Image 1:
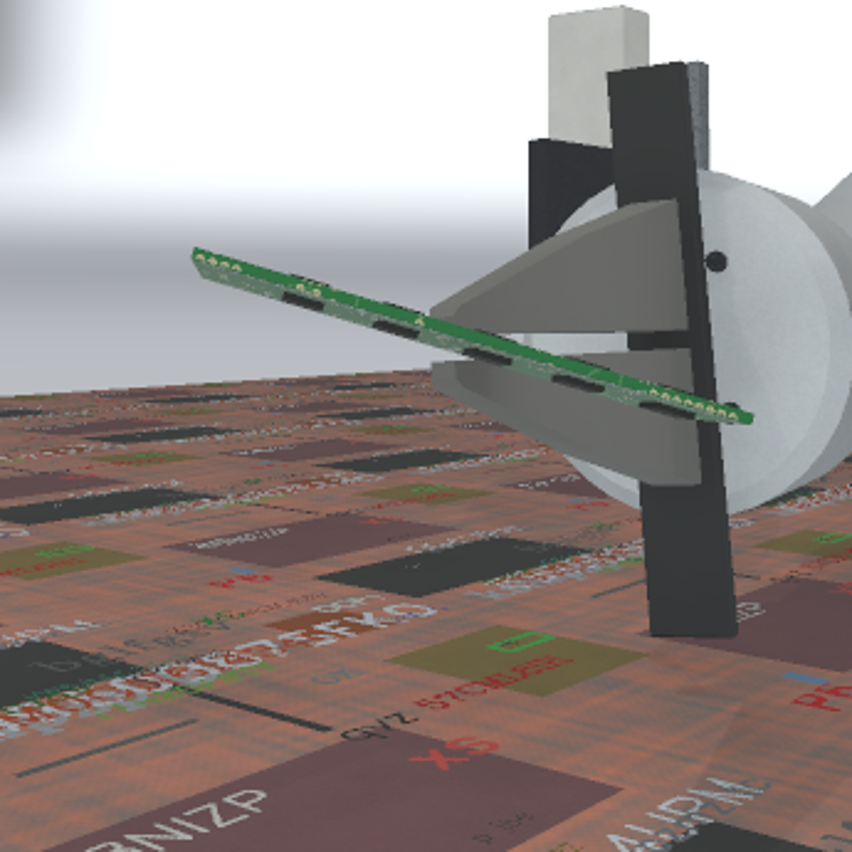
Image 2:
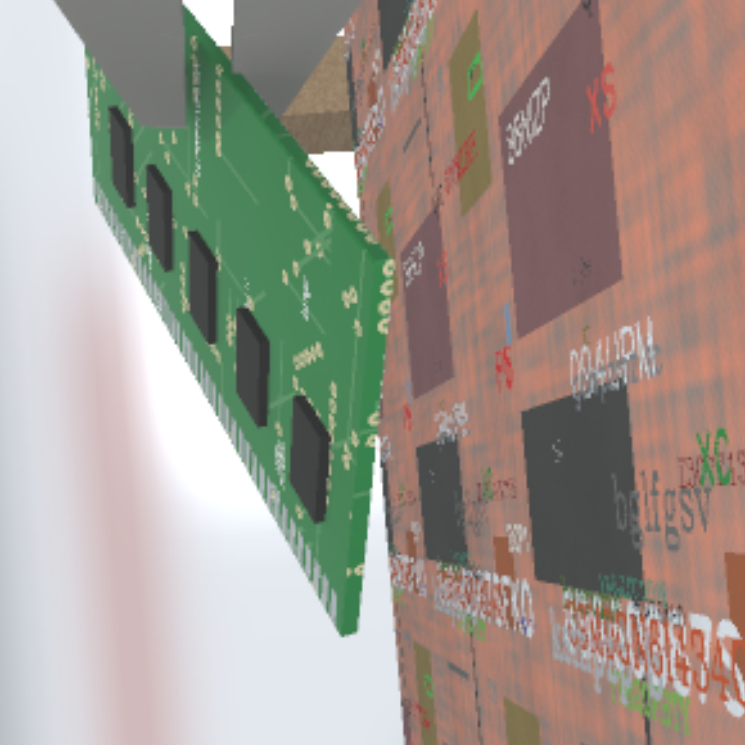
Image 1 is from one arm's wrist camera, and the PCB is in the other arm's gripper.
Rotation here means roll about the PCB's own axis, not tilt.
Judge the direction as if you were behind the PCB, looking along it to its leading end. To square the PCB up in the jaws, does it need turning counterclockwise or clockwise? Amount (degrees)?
19° clockwise

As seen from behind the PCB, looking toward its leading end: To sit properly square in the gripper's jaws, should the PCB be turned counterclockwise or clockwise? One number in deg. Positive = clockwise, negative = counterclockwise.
19

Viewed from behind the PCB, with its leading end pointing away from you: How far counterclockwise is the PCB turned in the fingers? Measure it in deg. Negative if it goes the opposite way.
19
